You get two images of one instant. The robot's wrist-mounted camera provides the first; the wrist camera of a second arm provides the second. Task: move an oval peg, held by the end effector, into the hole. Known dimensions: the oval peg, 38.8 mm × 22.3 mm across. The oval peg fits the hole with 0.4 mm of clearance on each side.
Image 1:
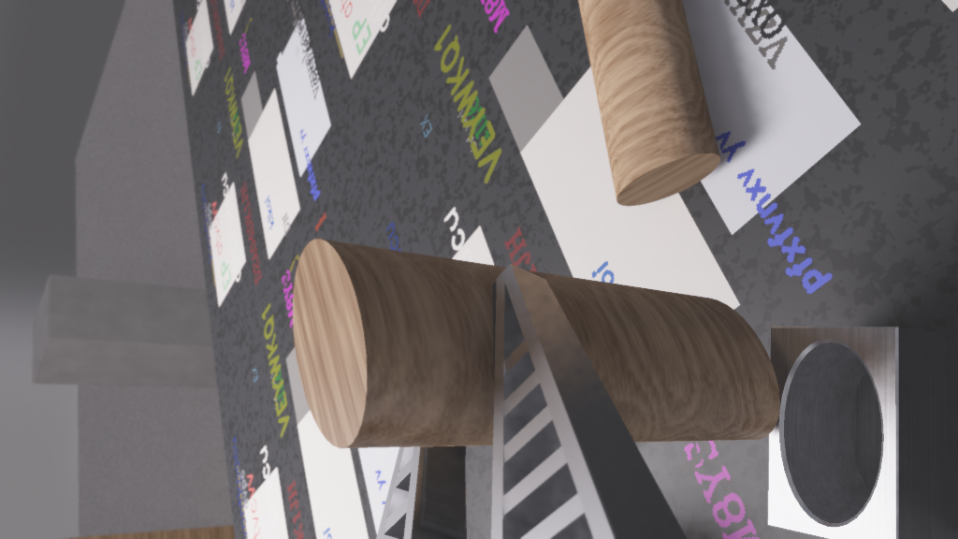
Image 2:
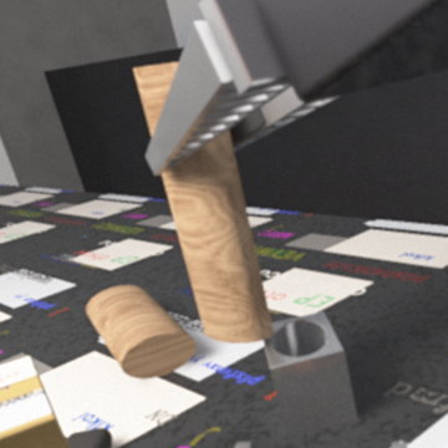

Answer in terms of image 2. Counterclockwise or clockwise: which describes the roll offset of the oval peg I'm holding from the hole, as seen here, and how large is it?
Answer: Counterclockwise, 36.1°.
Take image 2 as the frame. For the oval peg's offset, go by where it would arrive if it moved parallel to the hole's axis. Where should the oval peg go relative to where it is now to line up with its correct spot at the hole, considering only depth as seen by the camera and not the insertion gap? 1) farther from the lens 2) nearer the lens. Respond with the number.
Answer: 2
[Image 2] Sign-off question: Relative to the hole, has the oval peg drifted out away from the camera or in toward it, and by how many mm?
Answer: Out away from the camera, 13.1 mm
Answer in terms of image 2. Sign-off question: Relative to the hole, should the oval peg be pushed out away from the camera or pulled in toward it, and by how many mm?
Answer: In toward the camera, 13.1 mm
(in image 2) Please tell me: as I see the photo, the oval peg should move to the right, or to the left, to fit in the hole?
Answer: To the right
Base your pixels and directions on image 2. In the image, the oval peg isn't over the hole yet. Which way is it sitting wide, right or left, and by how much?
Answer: Left, 24.4 mm
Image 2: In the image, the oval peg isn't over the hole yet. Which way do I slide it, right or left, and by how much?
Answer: Right, 24.4 mm
